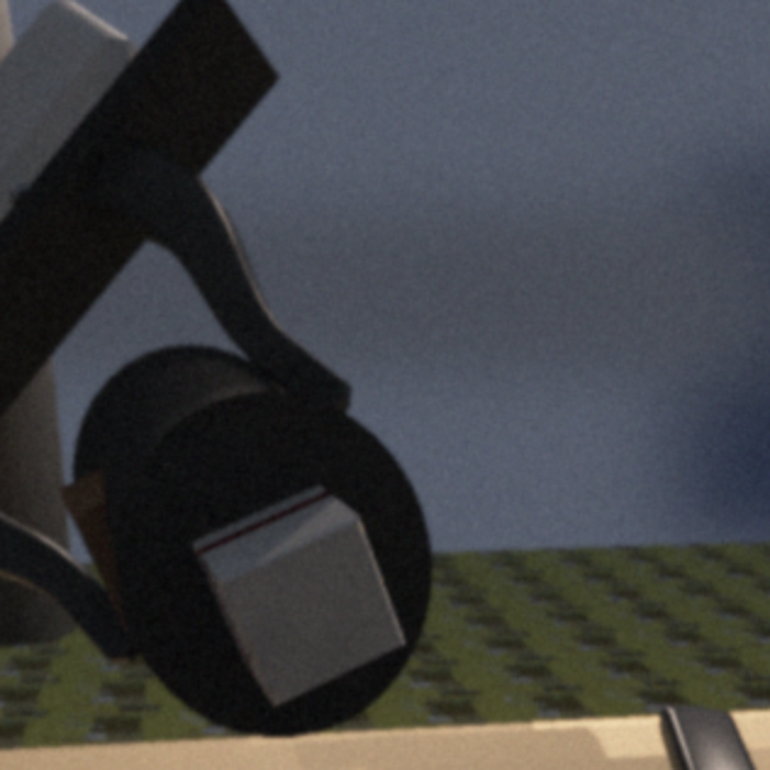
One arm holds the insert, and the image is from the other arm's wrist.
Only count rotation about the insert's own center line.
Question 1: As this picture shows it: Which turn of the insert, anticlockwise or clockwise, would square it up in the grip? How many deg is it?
anticlockwise, 26.7 degrees
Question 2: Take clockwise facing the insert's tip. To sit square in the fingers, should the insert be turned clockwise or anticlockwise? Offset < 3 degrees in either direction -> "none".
anticlockwise
